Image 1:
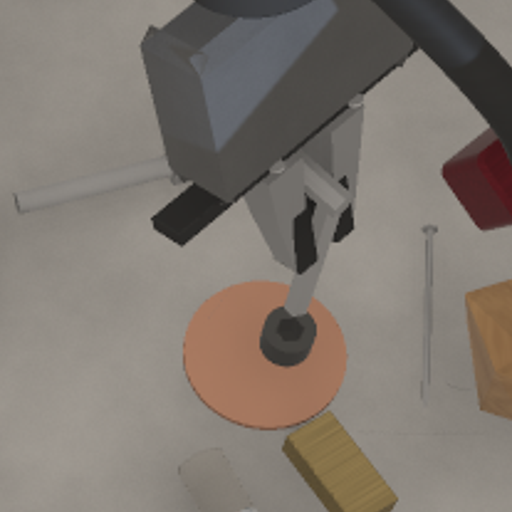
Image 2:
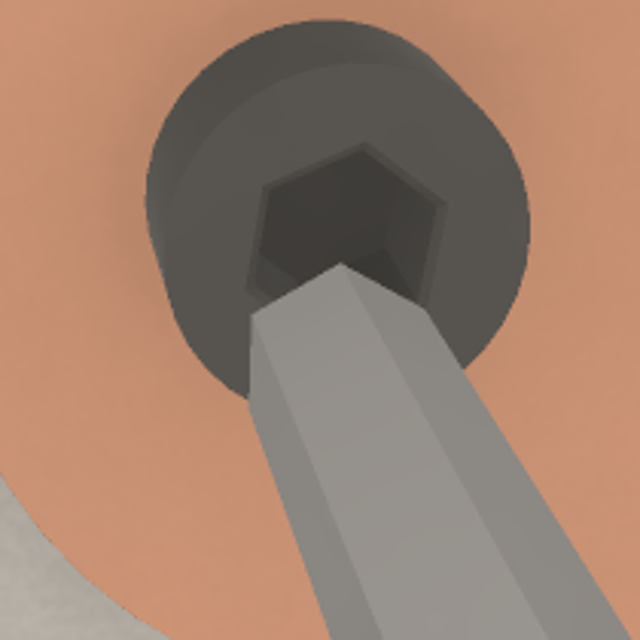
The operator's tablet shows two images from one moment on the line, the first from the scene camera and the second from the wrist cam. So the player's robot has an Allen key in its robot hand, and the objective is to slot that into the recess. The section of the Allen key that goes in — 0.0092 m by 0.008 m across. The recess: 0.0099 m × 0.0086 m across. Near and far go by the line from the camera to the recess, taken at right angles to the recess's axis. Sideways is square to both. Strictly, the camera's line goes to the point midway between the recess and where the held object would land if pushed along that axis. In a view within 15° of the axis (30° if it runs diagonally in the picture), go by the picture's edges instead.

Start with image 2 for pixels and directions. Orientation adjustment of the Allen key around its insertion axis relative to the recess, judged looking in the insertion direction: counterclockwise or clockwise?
clockwise
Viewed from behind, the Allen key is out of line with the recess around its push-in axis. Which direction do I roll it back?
Clockwise
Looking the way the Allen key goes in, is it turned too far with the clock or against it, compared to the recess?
Against it
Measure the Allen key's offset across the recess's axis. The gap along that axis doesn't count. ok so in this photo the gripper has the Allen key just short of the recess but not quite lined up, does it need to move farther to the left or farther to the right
farther to the right
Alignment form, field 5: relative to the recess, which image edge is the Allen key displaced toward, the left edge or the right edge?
Left edge
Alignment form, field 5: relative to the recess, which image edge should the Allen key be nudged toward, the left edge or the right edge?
Right edge
